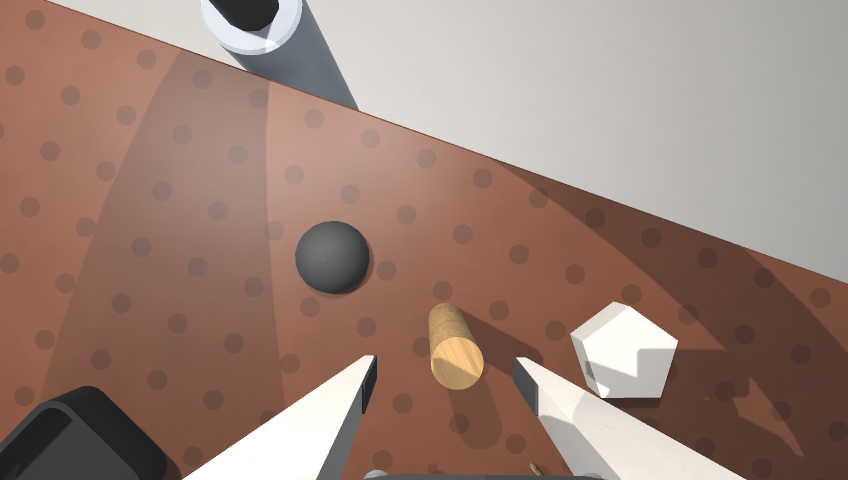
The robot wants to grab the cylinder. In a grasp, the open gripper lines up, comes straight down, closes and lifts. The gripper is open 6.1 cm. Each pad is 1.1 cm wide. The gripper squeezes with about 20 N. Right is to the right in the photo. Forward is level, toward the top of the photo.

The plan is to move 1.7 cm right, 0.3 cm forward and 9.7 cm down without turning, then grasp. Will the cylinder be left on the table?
Yes.

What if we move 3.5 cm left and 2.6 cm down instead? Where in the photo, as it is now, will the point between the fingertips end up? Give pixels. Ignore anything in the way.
(375, 350)

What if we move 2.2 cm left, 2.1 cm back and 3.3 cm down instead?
(400, 386)

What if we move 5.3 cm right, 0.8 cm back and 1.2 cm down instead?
(553, 376)

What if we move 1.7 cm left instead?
(407, 367)
